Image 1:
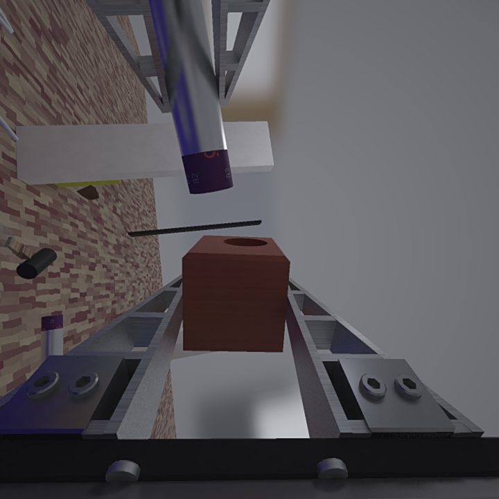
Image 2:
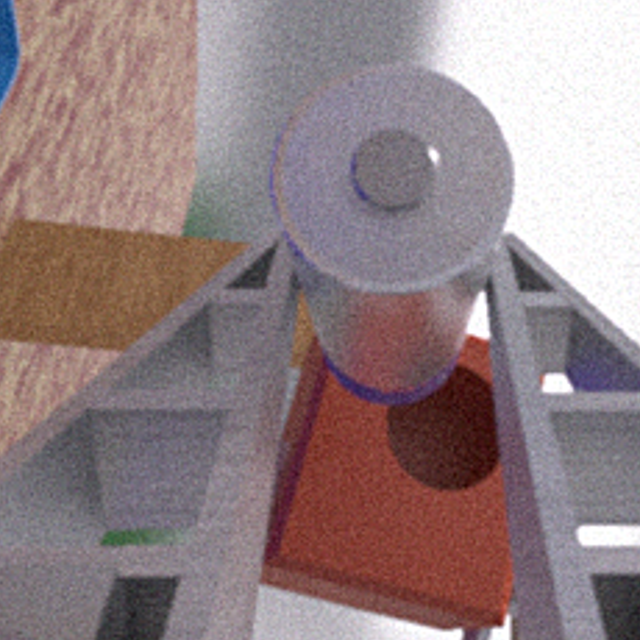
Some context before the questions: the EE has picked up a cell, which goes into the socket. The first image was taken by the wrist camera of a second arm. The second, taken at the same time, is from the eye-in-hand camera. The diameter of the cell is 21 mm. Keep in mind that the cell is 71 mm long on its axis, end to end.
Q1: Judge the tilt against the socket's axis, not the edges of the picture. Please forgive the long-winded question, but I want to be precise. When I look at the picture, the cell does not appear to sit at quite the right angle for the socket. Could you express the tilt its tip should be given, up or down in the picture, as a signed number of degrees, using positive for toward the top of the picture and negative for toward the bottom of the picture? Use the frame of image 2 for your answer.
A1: -5°

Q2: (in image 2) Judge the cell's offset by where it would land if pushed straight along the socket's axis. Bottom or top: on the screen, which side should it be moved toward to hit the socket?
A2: bottom

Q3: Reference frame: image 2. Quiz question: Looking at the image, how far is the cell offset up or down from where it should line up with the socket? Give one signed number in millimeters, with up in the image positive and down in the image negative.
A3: +8.1 mm

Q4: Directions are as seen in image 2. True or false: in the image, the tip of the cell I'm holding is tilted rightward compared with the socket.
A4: True

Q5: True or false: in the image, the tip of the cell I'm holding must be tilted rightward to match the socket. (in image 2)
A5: False

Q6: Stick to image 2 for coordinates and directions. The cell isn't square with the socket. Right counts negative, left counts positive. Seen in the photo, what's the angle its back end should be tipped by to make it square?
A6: -13°

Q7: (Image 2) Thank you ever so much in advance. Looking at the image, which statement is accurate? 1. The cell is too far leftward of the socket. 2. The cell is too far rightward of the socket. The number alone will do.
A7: 1

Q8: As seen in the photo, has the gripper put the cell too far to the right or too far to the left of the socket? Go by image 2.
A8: It has put it too far to the left.

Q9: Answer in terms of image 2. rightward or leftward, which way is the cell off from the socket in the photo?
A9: leftward
